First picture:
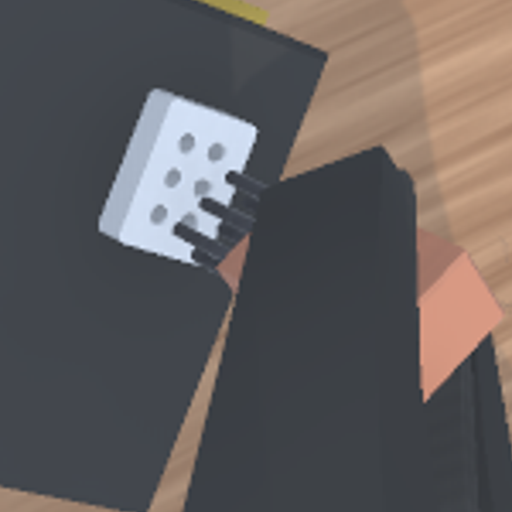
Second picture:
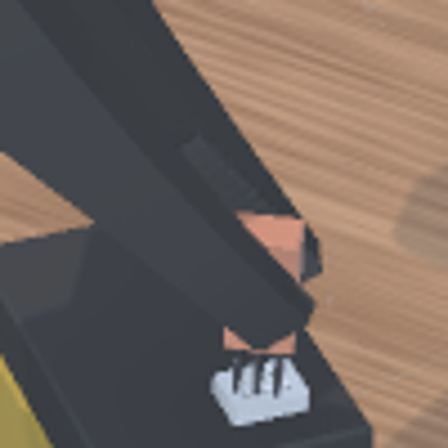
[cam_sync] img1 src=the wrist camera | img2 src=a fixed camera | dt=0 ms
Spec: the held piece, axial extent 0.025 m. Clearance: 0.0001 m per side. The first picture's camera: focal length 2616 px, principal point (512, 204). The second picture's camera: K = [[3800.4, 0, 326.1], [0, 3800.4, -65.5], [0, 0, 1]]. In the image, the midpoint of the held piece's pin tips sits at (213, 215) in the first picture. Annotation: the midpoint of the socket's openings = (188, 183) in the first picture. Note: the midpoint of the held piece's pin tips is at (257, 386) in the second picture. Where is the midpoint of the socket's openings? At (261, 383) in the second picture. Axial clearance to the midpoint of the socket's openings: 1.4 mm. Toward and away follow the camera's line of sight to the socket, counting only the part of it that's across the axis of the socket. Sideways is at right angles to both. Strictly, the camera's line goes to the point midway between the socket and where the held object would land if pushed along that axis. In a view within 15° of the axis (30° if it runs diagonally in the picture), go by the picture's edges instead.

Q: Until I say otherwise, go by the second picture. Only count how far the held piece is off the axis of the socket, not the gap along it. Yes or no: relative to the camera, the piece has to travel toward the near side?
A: No

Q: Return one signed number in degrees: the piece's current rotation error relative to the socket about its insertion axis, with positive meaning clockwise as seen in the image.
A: 29.7
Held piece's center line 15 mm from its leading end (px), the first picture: (347, 284)
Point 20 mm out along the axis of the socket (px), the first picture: (369, 274)
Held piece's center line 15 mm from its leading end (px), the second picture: (263, 291)
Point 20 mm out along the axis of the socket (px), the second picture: (269, 256)
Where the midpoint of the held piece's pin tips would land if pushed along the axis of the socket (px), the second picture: (257, 395)
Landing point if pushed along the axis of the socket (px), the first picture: (202, 209)
